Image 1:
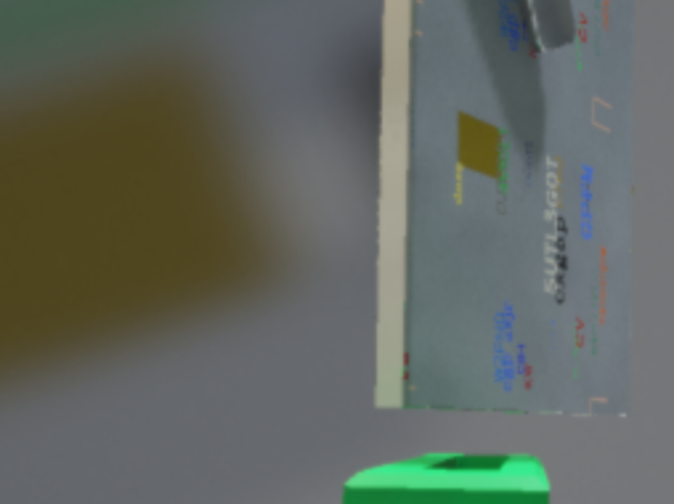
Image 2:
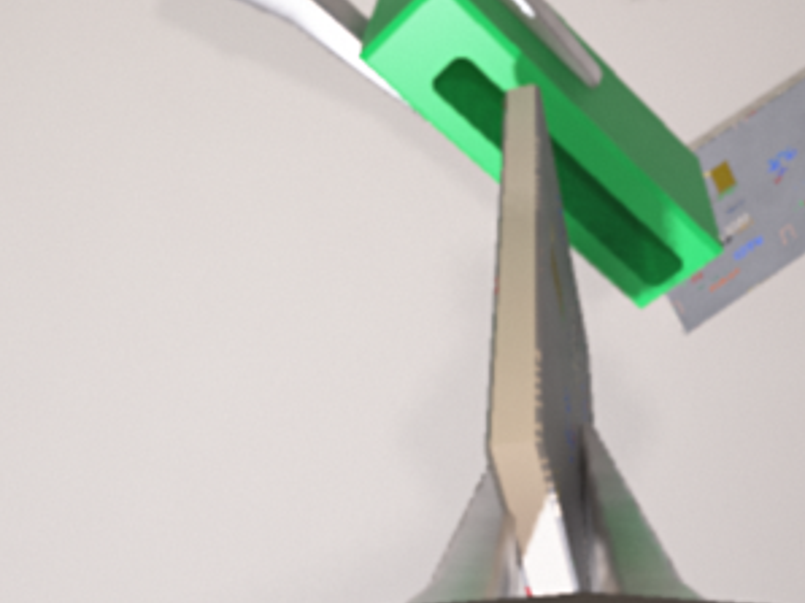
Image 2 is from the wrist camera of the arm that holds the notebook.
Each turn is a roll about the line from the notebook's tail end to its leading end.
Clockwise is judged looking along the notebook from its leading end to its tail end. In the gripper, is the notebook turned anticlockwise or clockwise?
clockwise
